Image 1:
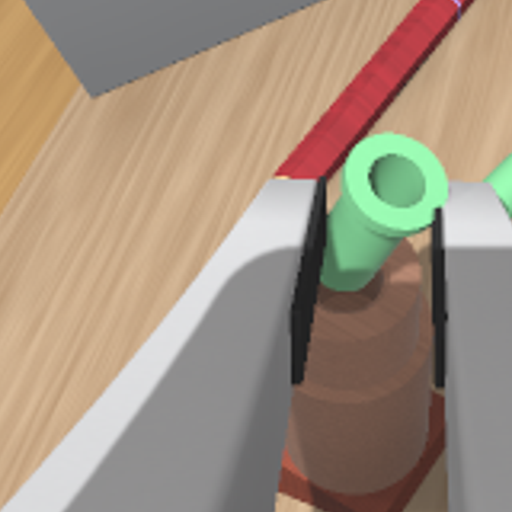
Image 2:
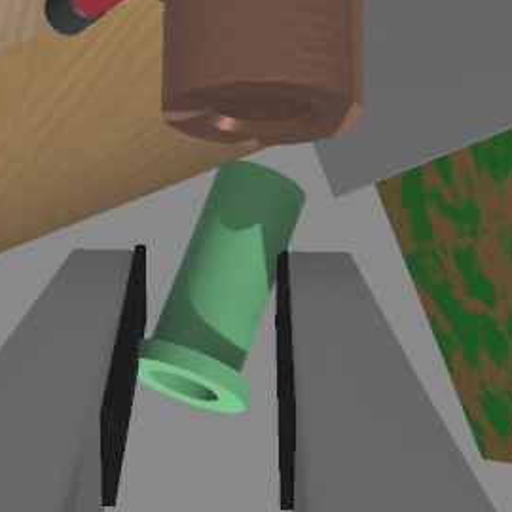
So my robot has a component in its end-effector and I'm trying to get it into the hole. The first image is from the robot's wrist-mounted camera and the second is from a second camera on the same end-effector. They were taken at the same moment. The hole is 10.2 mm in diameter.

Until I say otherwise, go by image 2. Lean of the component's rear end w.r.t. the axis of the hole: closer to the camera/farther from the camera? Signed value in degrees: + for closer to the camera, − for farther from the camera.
7

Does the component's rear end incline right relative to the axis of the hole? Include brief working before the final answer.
Tip at [262, 183]
20 mm back along its center line: [190, 368]
If it were straight, that would be at [259, 386]
The difference has a component of 68.6 px left
At about 10.53 px/mm, that's 68.6 / 10.53 = 6.5 mm
Its rear end leans asin(6.5 / 20) = 19° that way, so its tip points right
Final answer: No

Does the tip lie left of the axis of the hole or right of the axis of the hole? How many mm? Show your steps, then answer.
Tip at [262, 183], hole at [261, 115]
Gap along the axis ≈ 7.8 mm
Pushed straight in, it lands at [263, 107]
Its miss has a component of 1.4 px right
Scale that way ≈ 10.06 px/mm
Offset = 1.4 / 10.06 = 0.1 mm
Final answer: 0.1 mm right

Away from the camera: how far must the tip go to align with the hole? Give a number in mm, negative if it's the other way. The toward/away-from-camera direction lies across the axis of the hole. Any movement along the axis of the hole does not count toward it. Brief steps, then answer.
Image 2: tip at [262, 183], hole at [261, 115]
Image 1: tip at [341, 259], hole at [345, 274]
Let g be the gap along the axis, d the offset away from image 2's camera, and s the offset to the right in image 2
s ≈ 0.1 mm
In image 2 it looks 6.6 mm out along the axis: 0.95 g + 0.32 d = 6.6
In image 1 it looks 2.0 mm out along the axis: 0.53 g + 0.85 d + 0.07 s = 2.0
Solving: g = 7.8 mm, d = -2.5 mm
Final answer: 2.5
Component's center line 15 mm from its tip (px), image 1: [378, 207]
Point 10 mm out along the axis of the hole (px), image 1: [343, 233]
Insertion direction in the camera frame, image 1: [0.03, 0.55, 0.84]
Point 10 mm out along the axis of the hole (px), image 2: [260, 212]
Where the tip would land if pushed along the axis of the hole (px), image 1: [344, 290]
